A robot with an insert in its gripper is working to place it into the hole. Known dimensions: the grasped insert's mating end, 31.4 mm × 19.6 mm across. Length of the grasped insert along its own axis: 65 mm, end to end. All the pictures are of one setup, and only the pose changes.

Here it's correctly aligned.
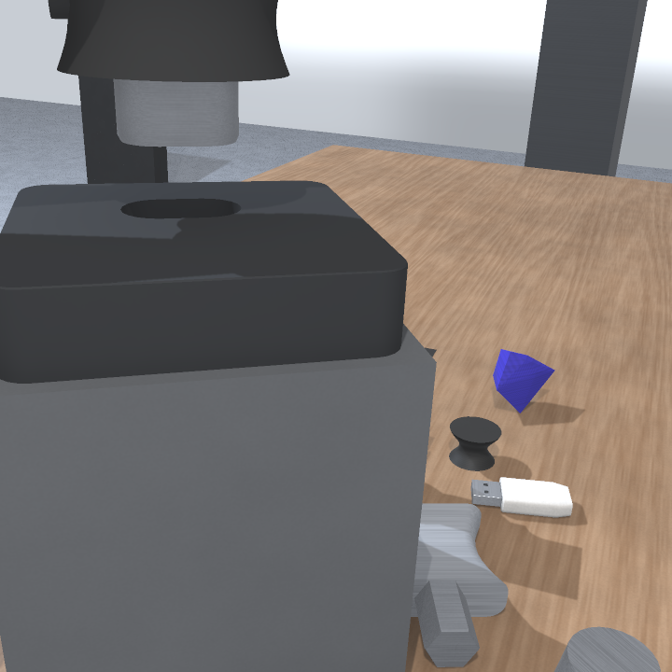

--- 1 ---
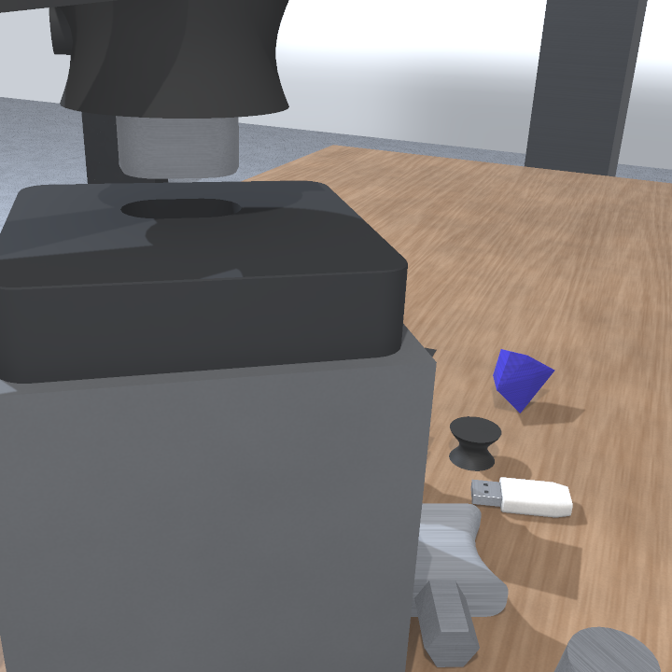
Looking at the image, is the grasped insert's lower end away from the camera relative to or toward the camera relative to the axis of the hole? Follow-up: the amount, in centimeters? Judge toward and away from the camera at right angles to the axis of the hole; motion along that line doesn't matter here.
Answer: 0.01 cm toward

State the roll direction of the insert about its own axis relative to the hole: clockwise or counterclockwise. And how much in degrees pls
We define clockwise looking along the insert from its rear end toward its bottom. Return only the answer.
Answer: 0°

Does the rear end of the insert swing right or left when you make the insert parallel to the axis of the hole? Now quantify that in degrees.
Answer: 0°

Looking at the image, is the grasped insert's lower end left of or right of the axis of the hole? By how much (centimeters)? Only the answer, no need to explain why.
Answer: 0.00 cm

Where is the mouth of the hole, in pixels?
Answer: [181, 208]

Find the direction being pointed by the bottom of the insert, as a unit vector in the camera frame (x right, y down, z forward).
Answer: [-0.04, 0.91, 0.40]

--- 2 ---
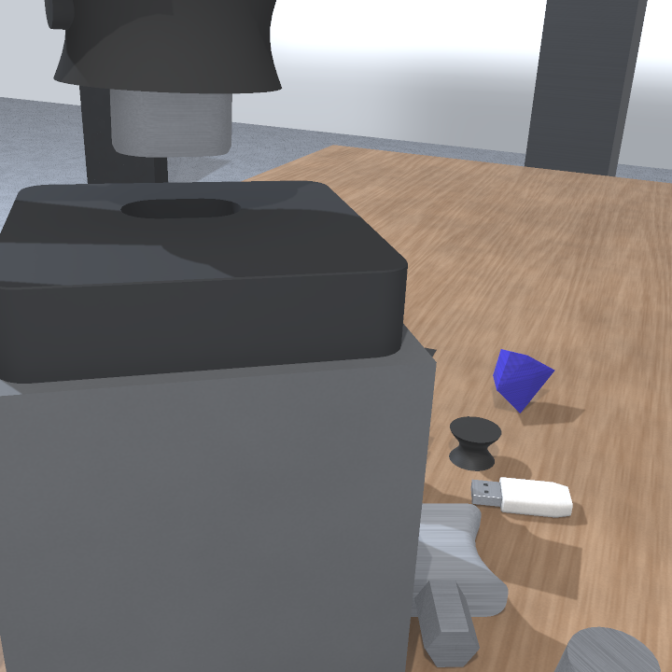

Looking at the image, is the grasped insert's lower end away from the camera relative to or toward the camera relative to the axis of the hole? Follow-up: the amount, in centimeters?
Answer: 0.11 cm away

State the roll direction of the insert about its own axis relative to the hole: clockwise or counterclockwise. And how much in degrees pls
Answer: 12° counterclockwise

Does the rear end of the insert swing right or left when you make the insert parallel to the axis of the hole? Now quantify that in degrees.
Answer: 2° left

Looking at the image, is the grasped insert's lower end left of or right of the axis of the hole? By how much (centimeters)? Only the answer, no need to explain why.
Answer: 0.17 cm left

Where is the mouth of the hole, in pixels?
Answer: [181, 208]

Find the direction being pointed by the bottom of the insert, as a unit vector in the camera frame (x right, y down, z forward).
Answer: [-0.06, 0.92, 0.38]

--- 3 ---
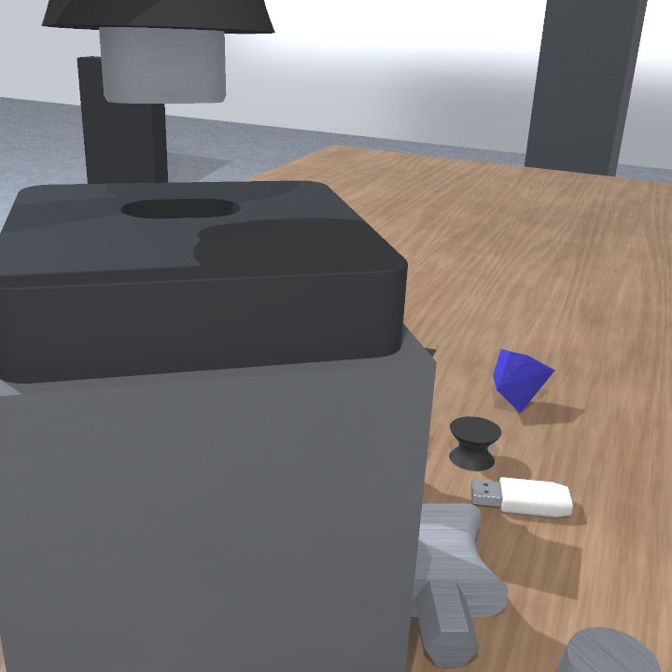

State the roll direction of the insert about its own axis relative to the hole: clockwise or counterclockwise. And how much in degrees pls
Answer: 17° counterclockwise

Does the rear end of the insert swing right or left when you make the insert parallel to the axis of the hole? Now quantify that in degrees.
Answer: 0°

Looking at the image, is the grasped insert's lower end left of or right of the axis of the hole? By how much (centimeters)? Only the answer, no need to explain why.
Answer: 0.28 cm left

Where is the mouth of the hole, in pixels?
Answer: [181, 208]

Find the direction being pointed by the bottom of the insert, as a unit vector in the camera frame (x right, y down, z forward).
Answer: [-0.02, 0.94, 0.33]

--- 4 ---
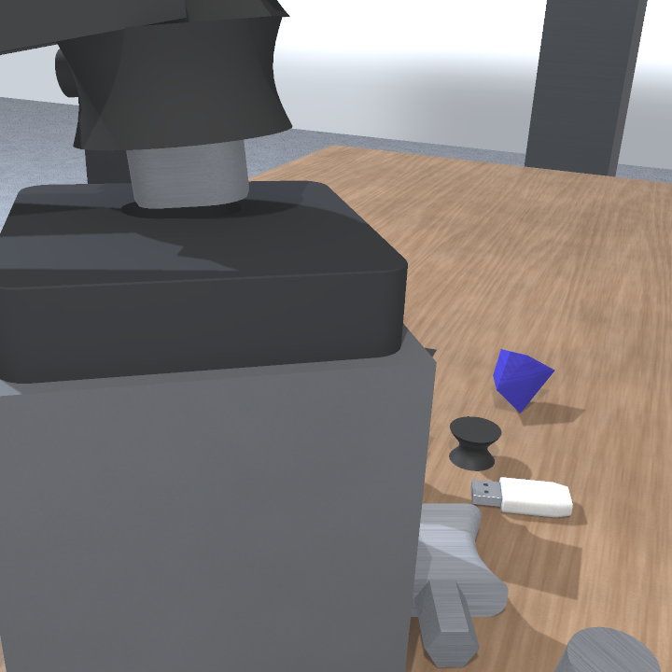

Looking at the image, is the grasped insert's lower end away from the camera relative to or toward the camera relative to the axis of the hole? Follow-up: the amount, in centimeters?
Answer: 0.02 cm away

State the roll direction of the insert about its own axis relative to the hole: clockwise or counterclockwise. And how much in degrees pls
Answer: 20° clockwise

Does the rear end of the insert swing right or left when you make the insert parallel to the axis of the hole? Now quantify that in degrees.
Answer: 6° right

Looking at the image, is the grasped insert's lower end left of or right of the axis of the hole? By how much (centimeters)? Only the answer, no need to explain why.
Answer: 0.31 cm right

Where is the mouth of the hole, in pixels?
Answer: [181, 208]

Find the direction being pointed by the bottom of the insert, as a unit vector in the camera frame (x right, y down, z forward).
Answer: [0.07, 0.93, 0.36]

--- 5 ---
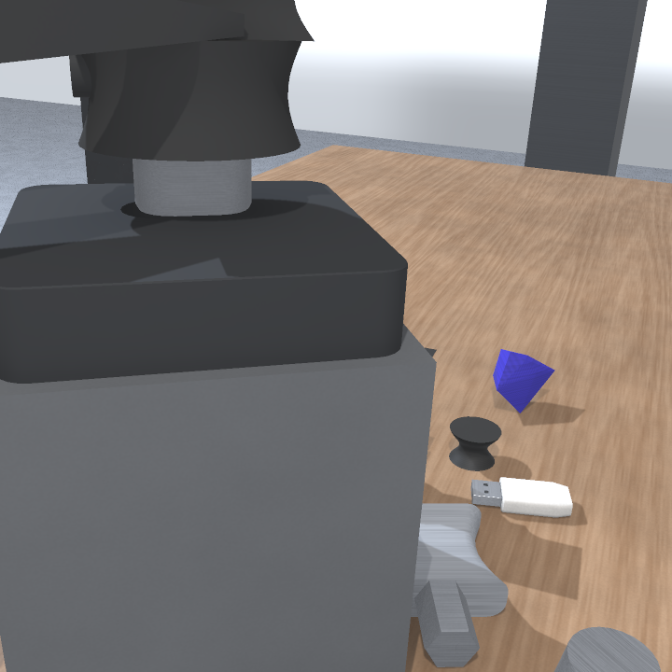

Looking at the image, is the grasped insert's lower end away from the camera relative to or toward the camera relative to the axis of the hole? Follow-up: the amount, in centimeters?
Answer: 0.08 cm away

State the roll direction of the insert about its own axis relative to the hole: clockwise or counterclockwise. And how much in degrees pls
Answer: 1° counterclockwise

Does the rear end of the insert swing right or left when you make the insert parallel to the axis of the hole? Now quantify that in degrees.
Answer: 0°

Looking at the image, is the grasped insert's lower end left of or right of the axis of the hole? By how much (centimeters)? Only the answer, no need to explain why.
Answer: 0.34 cm right

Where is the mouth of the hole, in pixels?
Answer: [181, 208]

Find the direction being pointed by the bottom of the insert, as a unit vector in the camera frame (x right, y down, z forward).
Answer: [-0.04, 0.92, 0.40]

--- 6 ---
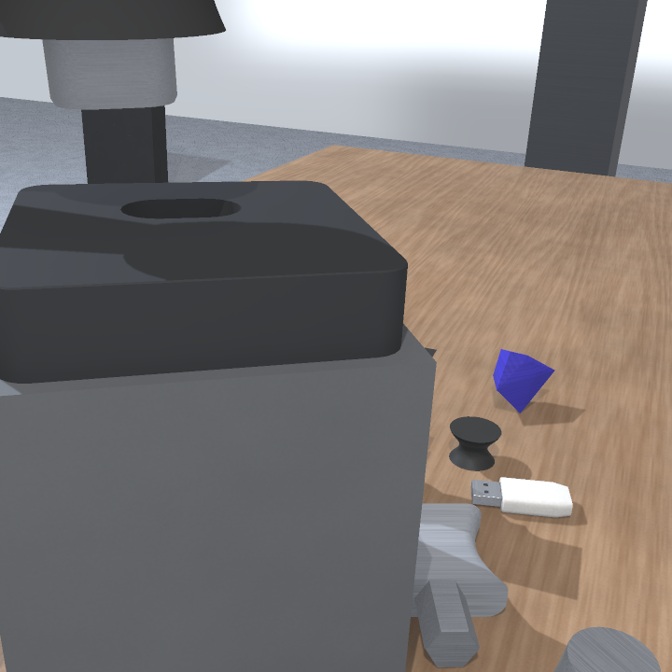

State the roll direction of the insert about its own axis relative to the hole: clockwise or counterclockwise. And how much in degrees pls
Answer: 4° counterclockwise

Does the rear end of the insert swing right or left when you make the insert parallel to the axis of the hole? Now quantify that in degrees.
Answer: 2° right

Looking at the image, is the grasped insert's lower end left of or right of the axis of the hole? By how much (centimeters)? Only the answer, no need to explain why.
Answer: 1.56 cm left

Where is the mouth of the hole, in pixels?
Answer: [181, 208]

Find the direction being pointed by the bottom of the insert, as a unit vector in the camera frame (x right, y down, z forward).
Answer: [-0.02, 0.90, 0.44]

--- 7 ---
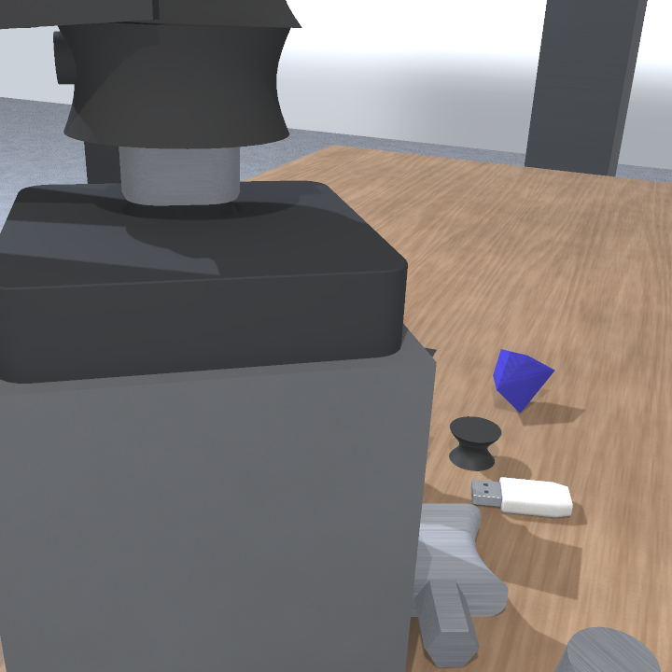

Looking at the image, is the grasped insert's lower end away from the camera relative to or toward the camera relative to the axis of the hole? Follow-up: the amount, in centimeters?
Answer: 0.00 cm

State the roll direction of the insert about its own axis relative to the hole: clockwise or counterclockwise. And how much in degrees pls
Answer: 0°

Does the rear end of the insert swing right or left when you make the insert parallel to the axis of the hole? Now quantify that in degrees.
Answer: 0°

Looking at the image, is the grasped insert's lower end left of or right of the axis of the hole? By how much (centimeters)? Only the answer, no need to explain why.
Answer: 0.02 cm right

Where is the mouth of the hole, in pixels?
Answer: [181, 208]

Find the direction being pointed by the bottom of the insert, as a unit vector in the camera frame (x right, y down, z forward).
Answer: [-0.04, 0.92, 0.40]
